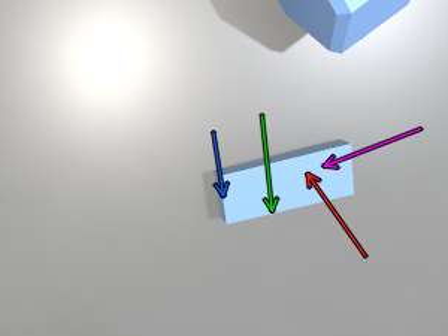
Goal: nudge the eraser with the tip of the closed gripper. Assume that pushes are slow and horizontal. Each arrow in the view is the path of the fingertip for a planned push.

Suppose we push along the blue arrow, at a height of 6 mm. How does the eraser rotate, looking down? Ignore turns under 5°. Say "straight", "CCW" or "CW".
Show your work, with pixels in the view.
The push goes from [213, 132] to [223, 195].
In the view, it goes mostly down.
The center of mass is at [282, 182].
The push's line passes left of the center of mass.
Pushing down, left of the center of mass, turns it counterclockwise.
Answer: CCW
